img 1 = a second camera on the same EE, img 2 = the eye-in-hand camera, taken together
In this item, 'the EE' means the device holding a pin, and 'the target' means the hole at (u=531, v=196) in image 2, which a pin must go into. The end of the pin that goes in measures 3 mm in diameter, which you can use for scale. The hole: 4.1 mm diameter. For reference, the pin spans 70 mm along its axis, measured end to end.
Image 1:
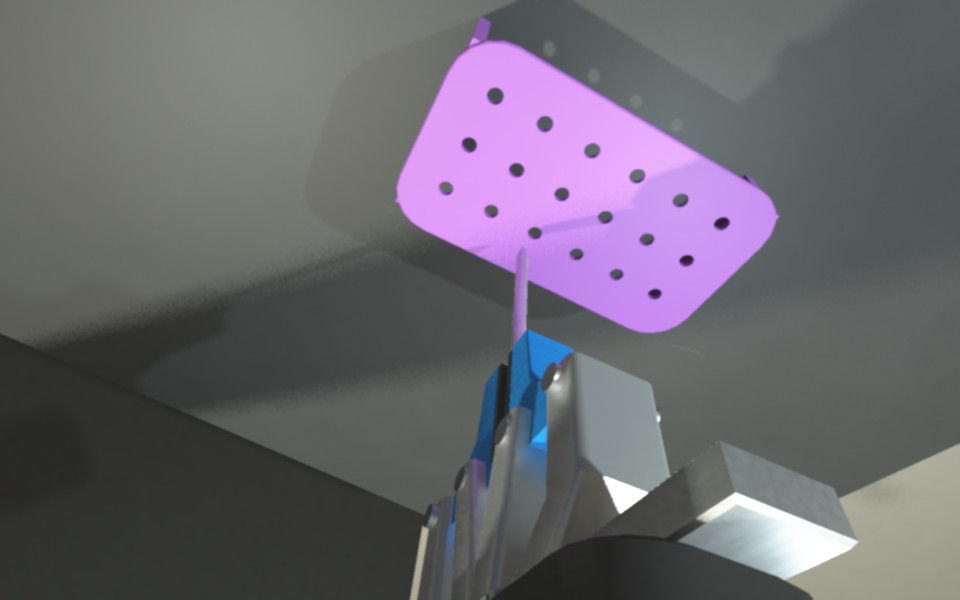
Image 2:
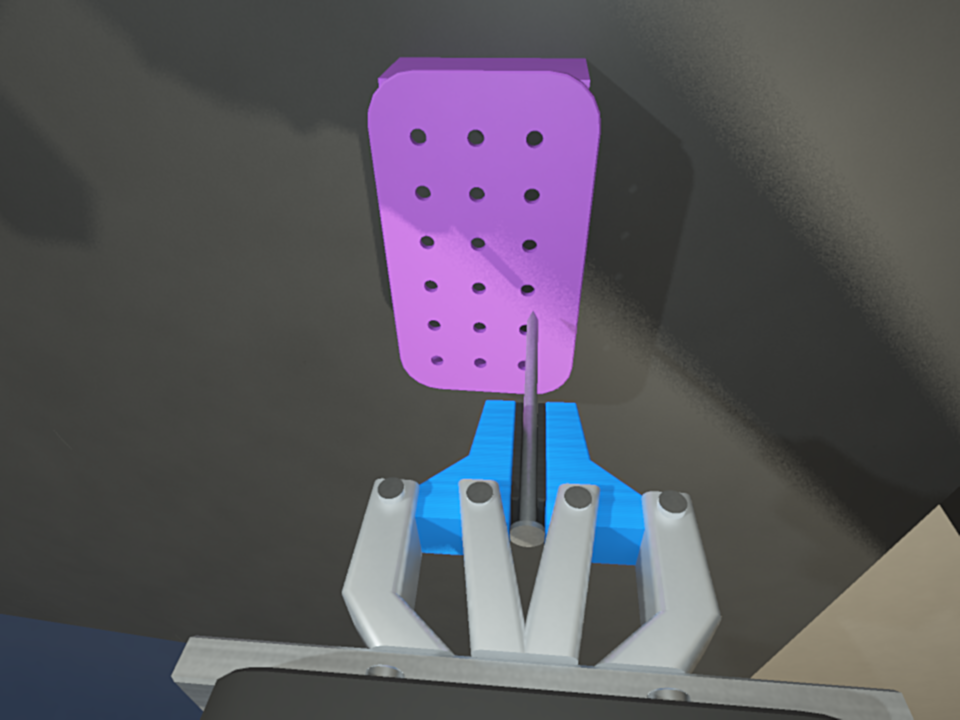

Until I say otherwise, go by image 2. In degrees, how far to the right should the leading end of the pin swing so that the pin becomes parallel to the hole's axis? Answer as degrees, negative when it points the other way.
+1.0

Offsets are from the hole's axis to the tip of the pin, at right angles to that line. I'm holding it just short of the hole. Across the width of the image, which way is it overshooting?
To the right.

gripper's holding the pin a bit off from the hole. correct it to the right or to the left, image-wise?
to the left

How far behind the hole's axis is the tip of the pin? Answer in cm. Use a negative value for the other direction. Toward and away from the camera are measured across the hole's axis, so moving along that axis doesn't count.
+3.01

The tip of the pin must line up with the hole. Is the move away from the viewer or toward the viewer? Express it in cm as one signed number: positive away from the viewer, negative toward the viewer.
-3.01
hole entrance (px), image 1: (616, 274)
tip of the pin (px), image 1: (522, 246)
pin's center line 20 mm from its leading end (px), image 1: (520, 292)
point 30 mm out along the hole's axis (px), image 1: (630, 344)
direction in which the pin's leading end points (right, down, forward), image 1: [0.09, -0.64, 0.77]
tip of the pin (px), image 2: (533, 311)
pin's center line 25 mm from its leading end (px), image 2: (531, 370)
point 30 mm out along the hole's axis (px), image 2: (527, 255)
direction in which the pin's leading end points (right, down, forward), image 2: [0.09, -0.64, 0.77]
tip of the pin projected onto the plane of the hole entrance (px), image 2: (533, 298)
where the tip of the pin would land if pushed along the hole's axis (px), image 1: (523, 234)

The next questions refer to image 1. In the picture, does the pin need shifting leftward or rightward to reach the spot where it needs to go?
It needs shifting rightward.

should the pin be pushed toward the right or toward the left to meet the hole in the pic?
toward the right

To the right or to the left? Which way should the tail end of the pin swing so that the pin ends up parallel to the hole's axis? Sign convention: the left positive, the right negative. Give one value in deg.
-0.6
